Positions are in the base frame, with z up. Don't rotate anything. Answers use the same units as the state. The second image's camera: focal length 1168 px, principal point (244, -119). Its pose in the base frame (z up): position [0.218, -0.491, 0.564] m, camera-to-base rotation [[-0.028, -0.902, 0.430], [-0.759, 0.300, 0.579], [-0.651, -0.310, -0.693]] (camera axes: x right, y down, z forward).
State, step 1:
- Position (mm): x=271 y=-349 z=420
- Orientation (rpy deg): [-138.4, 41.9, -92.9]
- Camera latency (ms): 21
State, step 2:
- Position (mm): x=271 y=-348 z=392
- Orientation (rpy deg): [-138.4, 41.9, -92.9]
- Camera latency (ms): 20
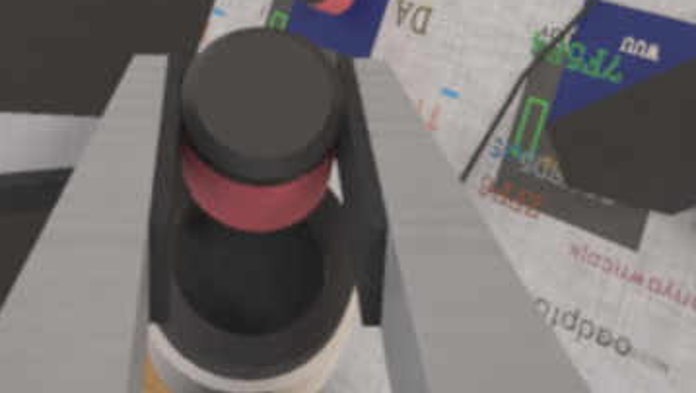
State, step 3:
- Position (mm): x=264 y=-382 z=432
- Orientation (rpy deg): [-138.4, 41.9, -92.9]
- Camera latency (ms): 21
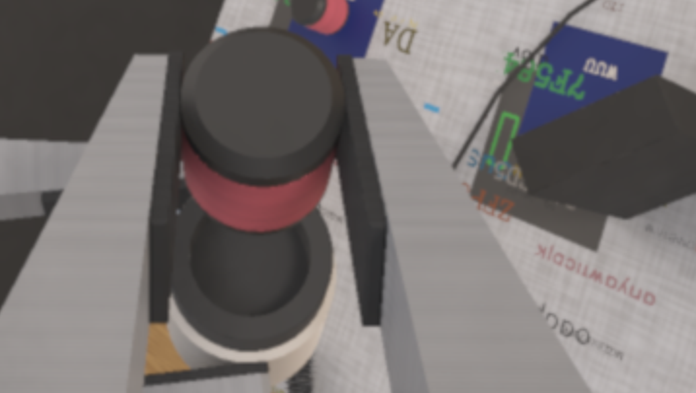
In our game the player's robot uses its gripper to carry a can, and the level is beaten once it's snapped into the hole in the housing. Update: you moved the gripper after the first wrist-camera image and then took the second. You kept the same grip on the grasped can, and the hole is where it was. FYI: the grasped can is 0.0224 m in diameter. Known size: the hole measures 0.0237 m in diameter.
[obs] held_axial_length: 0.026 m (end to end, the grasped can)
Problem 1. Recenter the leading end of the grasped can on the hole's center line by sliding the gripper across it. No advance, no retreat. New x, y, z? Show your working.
Now at x=264 y=-382 z=432
Move by x=3 y=0 z=-1
x: 264 + 3 = 267
y: -382 + 0 = -382
z: 432 - 1 = 431
Final answer: x=267 y=-382 z=431

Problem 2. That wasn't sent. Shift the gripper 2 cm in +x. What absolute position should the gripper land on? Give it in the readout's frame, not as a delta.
x=284 y=-382 z=432
